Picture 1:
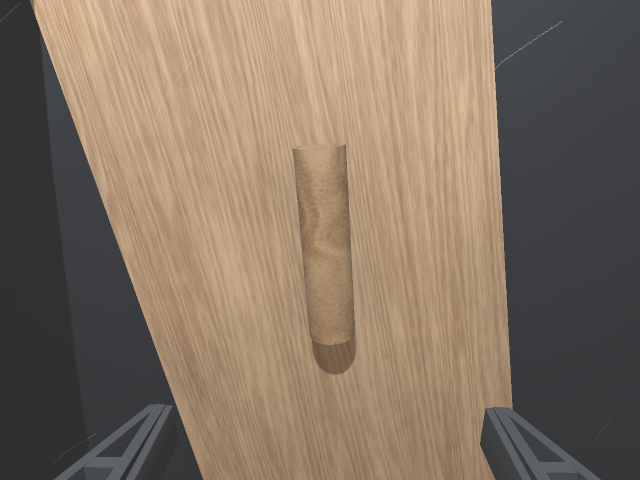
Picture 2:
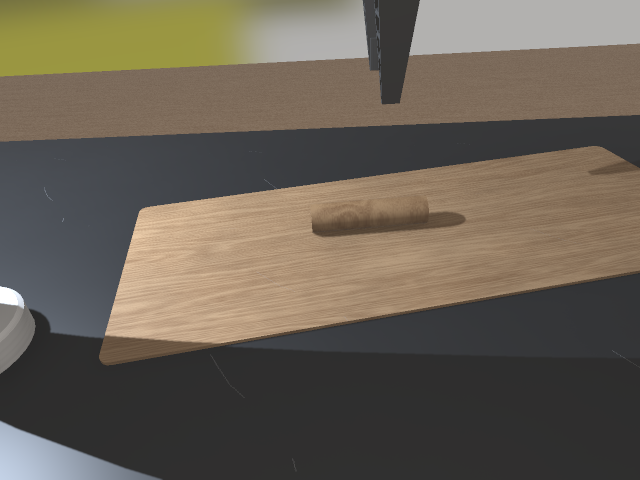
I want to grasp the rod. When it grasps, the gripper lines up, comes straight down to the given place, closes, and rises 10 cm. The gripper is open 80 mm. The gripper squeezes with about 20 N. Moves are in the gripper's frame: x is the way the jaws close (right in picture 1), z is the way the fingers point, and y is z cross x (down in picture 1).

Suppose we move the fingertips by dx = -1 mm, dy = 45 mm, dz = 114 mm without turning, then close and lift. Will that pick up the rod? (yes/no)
no

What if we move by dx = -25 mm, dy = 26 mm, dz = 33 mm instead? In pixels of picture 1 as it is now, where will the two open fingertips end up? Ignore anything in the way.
(147, 414) and (368, 416)

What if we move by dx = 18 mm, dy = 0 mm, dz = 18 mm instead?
(256, 378) and (520, 380)
